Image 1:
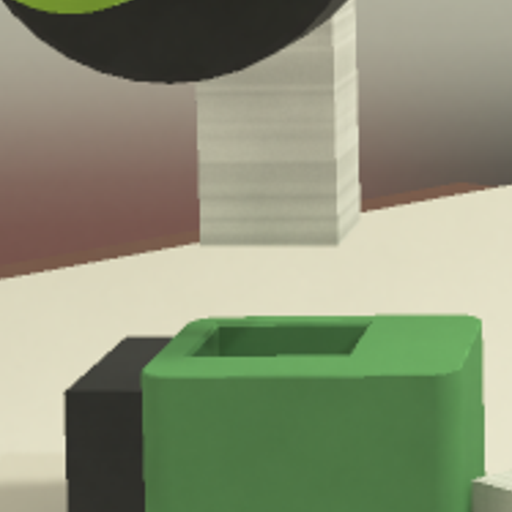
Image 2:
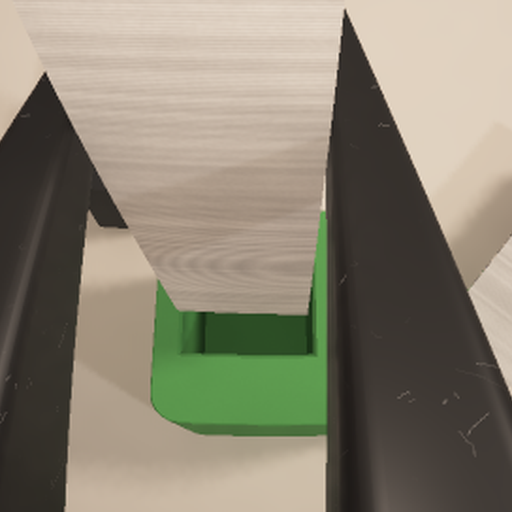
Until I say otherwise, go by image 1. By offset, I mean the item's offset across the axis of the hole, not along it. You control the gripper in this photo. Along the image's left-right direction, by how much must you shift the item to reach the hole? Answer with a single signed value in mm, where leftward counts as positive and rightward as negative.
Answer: +1.0 mm
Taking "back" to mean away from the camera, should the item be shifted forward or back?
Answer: forward
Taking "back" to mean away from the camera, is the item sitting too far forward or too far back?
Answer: too far back
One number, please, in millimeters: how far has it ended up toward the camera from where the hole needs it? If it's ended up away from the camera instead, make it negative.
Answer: -4.2 mm
